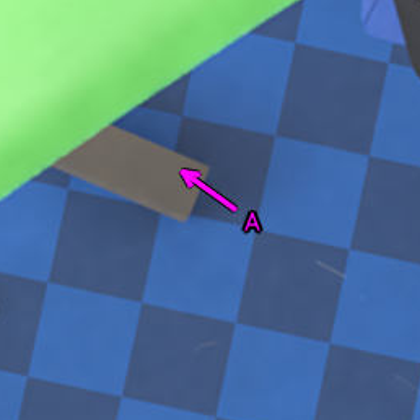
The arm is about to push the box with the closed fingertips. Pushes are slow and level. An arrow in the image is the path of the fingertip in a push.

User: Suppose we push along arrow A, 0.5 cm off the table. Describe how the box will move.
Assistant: It slides, and turns counterclockwise by about 15° (seen from above).
